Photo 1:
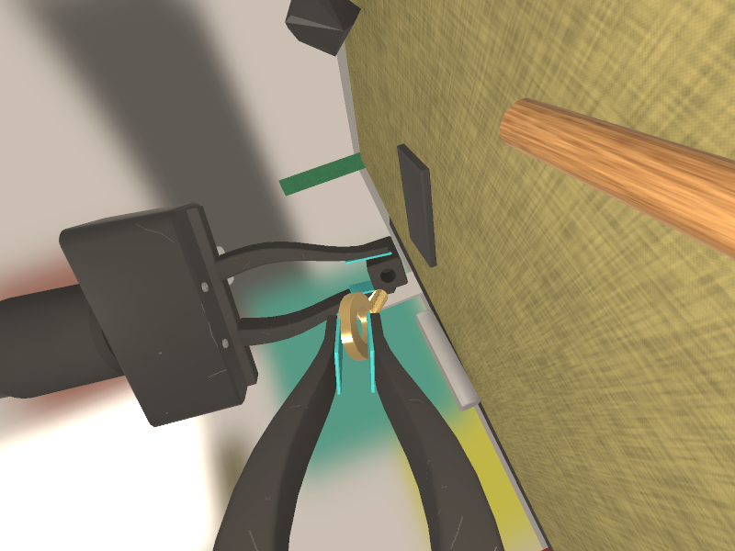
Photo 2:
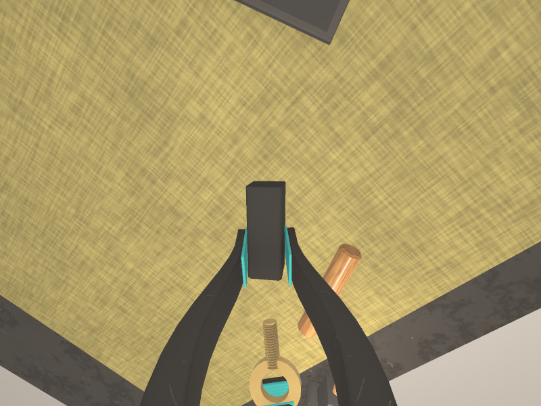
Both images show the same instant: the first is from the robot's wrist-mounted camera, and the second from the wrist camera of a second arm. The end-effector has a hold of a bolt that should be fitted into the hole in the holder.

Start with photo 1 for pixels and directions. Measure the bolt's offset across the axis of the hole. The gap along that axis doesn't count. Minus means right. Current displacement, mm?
6.6 mm
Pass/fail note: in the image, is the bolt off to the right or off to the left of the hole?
Off to the left
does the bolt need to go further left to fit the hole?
no
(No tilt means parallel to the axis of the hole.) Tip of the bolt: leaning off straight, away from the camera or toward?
Away
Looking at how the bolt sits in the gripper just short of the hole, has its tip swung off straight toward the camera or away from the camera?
Its tip has swung 6.9° away from the camera.
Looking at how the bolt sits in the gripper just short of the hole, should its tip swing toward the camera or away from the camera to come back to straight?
Its tip should swing 6.9° toward the camera.
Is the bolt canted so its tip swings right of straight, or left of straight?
Right
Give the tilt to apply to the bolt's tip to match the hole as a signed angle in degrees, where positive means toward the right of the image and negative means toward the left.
-18.8°
